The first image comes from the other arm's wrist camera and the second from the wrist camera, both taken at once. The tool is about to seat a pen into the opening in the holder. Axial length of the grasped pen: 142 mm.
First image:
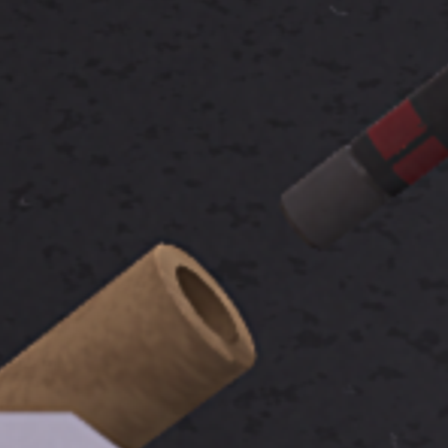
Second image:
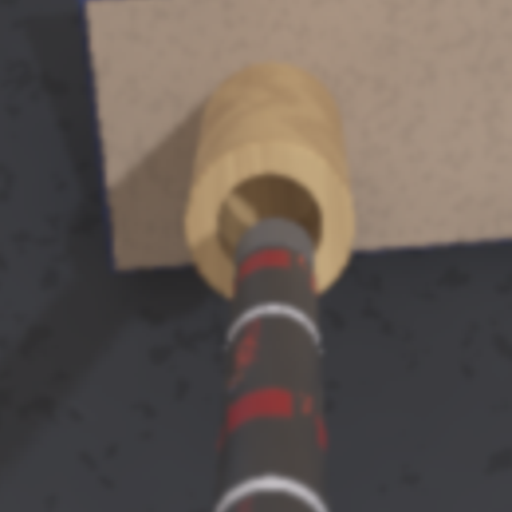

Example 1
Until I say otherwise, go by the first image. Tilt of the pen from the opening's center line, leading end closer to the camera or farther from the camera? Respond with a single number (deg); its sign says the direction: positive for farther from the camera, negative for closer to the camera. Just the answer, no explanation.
0.0
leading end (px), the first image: (298, 225)
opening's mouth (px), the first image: (207, 304)
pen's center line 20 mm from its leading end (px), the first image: (404, 145)
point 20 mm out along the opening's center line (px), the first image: (307, 228)
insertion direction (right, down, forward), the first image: [-0.71, 0.57, 0.41]
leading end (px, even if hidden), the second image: (275, 255)
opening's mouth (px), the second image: (270, 226)
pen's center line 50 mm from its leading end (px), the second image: (273, 370)
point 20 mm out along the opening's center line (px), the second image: (269, 263)
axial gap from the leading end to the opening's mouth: 19.1 mm
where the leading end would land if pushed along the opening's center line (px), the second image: (275, 221)
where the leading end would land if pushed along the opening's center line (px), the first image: (203, 298)
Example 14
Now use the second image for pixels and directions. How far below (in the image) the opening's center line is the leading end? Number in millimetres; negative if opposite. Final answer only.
-0.8
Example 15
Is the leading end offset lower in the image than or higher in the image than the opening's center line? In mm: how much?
higher, 0.8 mm
